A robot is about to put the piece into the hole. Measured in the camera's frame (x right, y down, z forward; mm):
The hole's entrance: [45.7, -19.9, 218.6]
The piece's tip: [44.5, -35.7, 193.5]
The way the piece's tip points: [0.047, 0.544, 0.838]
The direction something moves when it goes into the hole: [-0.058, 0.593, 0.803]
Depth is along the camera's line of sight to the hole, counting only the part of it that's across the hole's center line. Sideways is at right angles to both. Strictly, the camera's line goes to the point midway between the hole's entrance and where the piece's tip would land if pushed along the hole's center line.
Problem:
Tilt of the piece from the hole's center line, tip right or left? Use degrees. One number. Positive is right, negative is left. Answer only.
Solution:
4
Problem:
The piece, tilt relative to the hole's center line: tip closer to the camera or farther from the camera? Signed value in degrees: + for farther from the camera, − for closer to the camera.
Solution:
5
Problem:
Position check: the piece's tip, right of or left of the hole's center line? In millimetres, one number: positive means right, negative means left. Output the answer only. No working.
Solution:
-1.9
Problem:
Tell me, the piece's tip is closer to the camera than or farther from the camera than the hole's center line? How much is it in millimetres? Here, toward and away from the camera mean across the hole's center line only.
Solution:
3.1 mm closer
